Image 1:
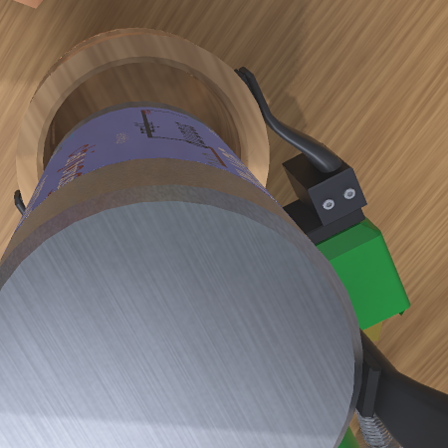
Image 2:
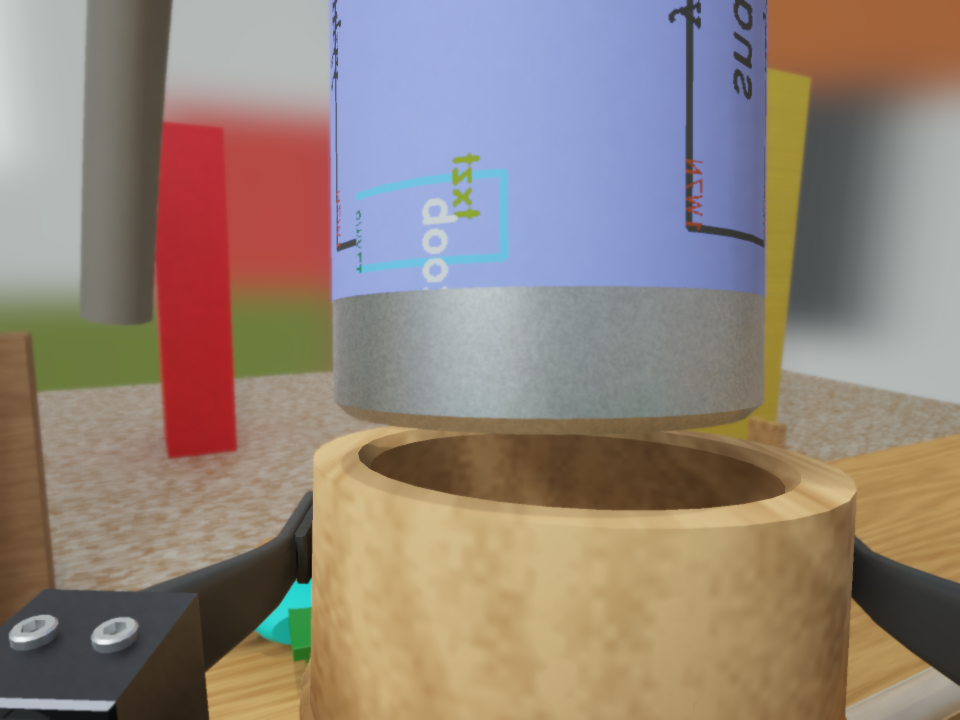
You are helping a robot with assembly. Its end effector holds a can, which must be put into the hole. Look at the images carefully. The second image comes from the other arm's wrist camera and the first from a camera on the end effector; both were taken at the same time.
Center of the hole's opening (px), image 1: (142, 163)
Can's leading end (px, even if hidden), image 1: (140, 198)
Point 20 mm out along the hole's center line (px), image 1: (147, 178)
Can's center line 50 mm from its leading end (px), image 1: (147, 253)
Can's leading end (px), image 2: (541, 407)
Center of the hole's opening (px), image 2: (569, 452)
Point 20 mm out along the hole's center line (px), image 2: (573, 334)
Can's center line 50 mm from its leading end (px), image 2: (541, 84)
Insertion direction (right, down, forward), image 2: [-0.03, 1.00, 0.04]
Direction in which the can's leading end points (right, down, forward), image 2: [0.00, 1.00, 0.03]
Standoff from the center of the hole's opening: 0.008 m
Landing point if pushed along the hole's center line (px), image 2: (540, 461)
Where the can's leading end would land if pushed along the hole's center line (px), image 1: (138, 192)

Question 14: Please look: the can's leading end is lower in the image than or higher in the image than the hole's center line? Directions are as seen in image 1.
Lower

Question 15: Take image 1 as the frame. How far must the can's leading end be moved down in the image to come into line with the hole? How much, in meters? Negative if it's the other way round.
-0.010

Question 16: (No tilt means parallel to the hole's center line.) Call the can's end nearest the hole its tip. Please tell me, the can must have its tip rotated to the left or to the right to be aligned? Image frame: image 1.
To the left.

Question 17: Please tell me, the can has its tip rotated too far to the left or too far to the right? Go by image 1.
Too far to the right.
